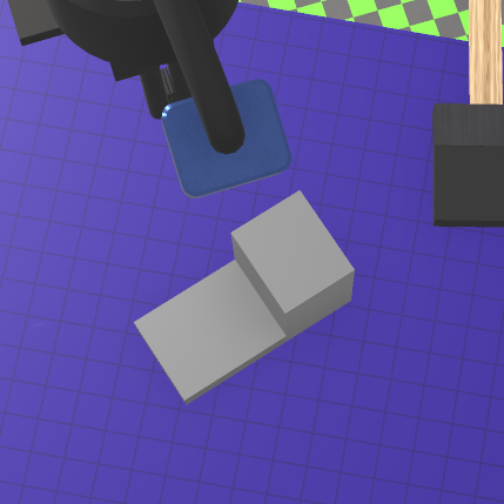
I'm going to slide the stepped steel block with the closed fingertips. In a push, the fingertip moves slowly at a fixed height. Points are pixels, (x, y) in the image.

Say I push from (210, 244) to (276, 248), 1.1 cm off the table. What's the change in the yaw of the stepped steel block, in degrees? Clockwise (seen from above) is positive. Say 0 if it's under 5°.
17
